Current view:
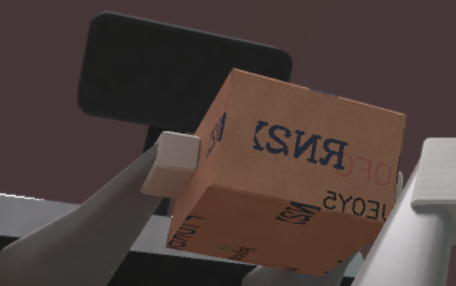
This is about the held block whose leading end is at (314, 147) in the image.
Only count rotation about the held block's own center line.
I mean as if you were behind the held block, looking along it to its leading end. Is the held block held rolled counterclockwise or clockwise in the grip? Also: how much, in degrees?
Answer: counterclockwise, 4.3 degrees
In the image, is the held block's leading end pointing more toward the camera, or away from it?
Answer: toward
